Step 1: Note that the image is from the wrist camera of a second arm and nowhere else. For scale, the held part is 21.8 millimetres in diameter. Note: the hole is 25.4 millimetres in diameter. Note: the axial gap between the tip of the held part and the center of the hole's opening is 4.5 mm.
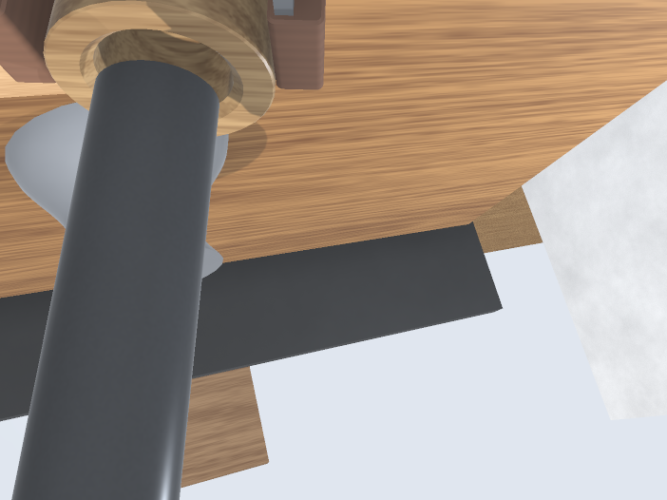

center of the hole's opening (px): [163, 82]
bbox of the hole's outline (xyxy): [91, 37, 232, 119]
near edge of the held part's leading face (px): [163, 62]
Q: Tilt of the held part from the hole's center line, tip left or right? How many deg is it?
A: 0 degrees
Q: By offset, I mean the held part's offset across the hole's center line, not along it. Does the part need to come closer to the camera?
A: No.
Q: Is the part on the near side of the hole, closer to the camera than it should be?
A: Yes
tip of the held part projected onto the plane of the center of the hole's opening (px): [161, 77]
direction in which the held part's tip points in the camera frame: [0.02, -0.92, 0.38]
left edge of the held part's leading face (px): [94, 85]
